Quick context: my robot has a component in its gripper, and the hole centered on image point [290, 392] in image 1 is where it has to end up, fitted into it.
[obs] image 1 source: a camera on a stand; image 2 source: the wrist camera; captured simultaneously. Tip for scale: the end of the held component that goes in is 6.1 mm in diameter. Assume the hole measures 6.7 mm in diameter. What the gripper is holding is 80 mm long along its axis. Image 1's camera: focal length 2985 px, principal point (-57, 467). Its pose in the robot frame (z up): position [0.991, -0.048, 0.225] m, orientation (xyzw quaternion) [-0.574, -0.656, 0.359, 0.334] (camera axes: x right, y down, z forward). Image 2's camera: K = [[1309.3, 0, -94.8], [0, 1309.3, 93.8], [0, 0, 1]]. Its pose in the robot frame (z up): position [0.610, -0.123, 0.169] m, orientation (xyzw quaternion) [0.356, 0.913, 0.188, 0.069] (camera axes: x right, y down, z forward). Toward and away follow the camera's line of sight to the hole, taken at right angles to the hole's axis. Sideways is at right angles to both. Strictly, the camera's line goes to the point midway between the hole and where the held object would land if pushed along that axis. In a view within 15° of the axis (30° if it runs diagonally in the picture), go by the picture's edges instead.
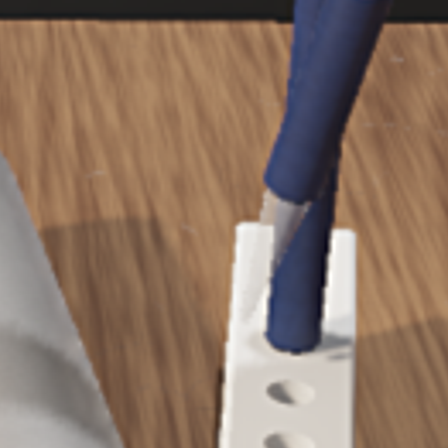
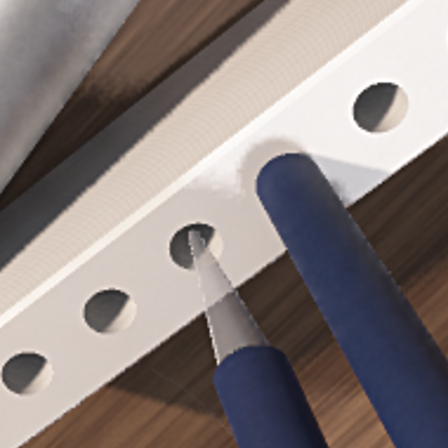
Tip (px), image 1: (244, 319)
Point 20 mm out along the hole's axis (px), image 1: (303, 260)
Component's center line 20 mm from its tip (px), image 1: (288, 196)
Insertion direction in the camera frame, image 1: [-0.03, 0.85, 0.52]
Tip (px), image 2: (193, 233)
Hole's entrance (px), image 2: (195, 246)
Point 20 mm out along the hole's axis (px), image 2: (234, 337)
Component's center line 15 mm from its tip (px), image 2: (231, 325)
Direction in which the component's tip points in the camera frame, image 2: [-0.10, -0.57, 0.81]
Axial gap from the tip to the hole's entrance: 9.1 mm
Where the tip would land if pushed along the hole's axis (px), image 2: (177, 197)
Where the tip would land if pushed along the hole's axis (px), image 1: (238, 378)
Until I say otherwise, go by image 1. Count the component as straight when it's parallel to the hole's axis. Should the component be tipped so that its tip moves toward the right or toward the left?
Its tip should move toward the right.
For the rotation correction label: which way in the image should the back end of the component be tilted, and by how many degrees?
Left, 12°
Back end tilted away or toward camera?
toward
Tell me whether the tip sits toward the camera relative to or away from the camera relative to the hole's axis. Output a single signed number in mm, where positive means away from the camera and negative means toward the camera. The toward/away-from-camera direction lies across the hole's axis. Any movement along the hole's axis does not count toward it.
+2.5
